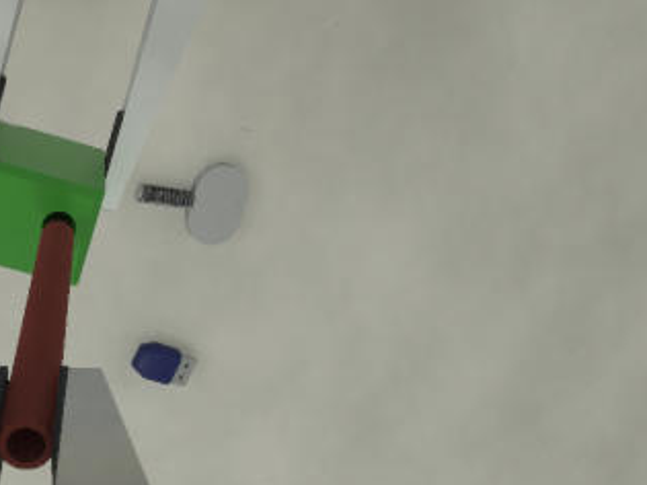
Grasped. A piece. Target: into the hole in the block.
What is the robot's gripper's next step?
It's lined up and straight, so guide it straight in.
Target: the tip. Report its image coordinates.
(57, 237)
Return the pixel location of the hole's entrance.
(59, 228)
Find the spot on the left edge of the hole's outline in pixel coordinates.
(41, 225)
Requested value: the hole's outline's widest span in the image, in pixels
35
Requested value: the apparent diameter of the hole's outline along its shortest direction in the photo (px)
33
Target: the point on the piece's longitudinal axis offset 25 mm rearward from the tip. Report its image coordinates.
(52, 271)
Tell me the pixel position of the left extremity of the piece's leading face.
(41, 234)
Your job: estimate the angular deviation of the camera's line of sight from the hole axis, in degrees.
16
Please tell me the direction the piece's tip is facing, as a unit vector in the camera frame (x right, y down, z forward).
[0.00, -0.36, 0.93]
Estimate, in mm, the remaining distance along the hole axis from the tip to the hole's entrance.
7 mm
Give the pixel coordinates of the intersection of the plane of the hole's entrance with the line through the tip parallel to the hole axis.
(59, 228)
